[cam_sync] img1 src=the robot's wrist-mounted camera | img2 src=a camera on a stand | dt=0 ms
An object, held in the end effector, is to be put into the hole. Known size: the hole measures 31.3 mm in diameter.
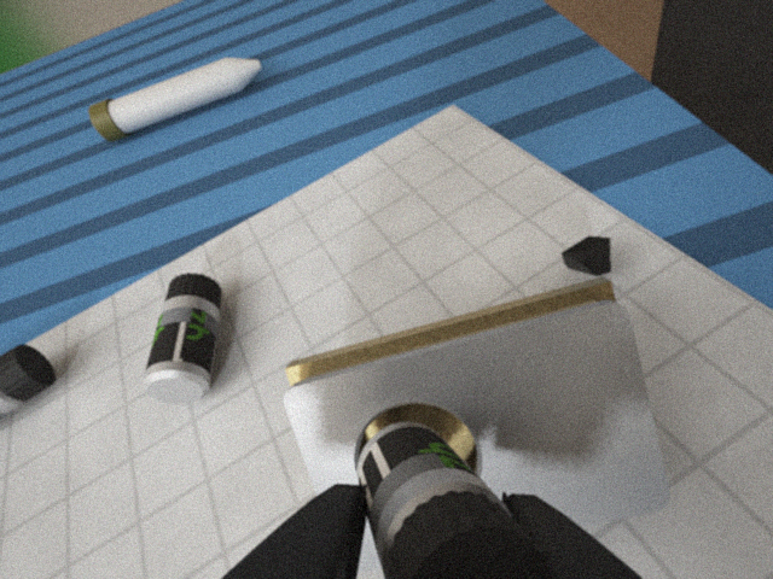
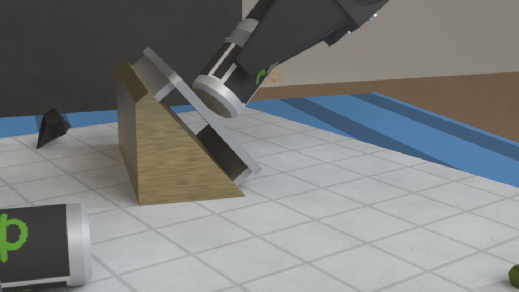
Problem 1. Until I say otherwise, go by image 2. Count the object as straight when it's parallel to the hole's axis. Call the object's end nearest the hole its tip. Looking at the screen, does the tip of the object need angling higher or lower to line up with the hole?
Higher

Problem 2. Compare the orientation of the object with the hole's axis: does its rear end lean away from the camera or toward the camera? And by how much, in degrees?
Away, 14°

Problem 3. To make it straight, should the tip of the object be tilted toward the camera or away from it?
The tip should be tilted 14° away from the camera.

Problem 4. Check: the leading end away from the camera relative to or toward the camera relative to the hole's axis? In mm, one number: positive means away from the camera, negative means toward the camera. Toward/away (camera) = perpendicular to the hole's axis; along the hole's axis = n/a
-3

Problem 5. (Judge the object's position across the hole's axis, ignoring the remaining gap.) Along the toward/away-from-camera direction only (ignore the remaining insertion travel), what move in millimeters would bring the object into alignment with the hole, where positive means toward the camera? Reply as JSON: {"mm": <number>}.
{"mm": -3}
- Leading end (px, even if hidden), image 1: (403, 467)
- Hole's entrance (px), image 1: (417, 461)
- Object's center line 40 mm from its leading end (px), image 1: (453, 556)
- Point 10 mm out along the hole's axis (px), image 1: (417, 484)
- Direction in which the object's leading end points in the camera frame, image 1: [-0.18, 0.00, 0.98]
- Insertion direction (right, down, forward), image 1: [0.07, -0.18, 0.98]
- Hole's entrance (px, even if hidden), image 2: (206, 108)
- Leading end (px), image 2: (212, 103)
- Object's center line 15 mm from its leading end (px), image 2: (232, 77)
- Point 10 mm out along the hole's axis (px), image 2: (223, 93)
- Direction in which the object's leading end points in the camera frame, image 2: [-0.57, 0.78, -0.27]
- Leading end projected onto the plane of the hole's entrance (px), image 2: (206, 108)
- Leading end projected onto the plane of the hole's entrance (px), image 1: (404, 460)
